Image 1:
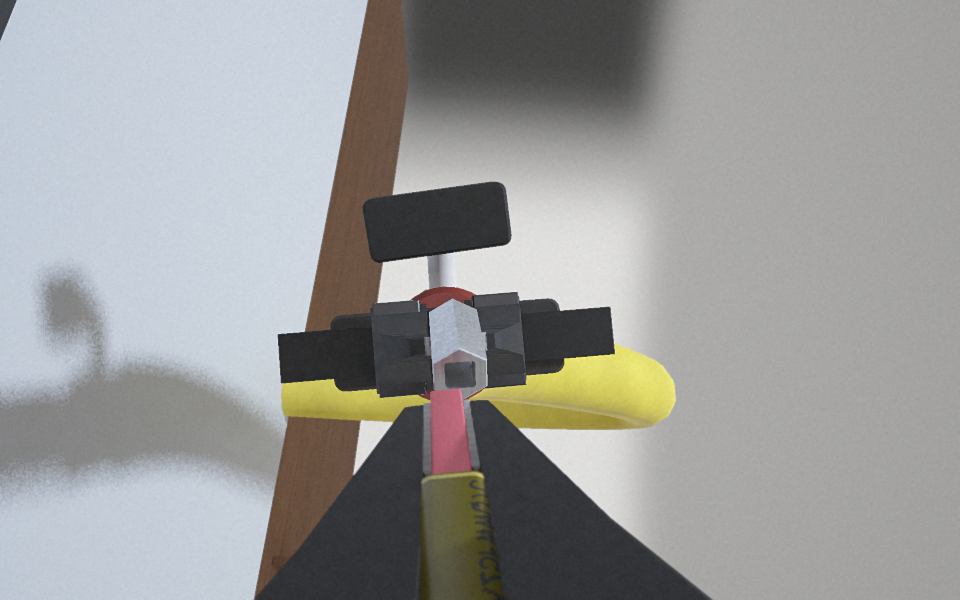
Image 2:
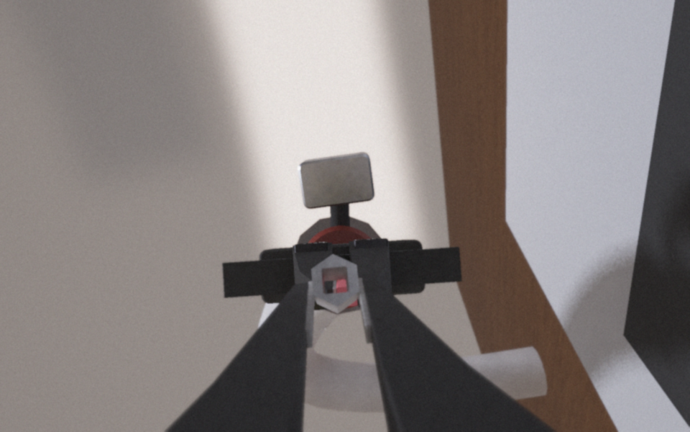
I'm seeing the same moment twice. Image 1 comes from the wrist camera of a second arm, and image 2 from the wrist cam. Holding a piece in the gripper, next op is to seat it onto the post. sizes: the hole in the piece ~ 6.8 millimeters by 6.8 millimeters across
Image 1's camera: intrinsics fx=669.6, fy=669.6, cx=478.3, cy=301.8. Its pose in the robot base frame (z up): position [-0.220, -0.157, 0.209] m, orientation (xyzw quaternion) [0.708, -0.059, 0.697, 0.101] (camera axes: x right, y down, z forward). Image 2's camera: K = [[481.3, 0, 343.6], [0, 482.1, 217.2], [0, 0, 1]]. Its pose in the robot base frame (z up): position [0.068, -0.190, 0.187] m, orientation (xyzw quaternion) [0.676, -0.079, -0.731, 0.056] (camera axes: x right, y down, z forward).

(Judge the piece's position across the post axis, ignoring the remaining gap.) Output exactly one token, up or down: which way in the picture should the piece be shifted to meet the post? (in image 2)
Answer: down
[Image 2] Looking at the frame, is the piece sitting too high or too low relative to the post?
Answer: Too high
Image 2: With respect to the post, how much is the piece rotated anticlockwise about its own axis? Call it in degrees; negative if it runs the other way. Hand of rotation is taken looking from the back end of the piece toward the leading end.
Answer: 1.4
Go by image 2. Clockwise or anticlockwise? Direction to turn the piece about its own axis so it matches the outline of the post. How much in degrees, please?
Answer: clockwise, 1.4°
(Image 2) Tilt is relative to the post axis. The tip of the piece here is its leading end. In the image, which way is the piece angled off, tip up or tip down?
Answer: Tip down
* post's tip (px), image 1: (446, 404)
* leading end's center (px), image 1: (460, 375)
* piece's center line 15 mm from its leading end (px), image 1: (455, 341)
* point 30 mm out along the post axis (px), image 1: (443, 359)
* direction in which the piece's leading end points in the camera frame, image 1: [0.10, 0.44, -0.89]
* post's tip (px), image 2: (347, 296)
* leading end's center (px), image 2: (335, 291)
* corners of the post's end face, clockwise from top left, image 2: (336, 287), (356, 286), (357, 305), (338, 306)
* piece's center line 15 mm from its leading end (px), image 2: (335, 284)
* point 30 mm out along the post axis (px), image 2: (349, 310)
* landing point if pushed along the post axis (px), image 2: (335, 288)
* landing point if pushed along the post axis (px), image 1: (462, 389)
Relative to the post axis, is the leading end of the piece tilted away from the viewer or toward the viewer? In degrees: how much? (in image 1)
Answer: away, 12.7°
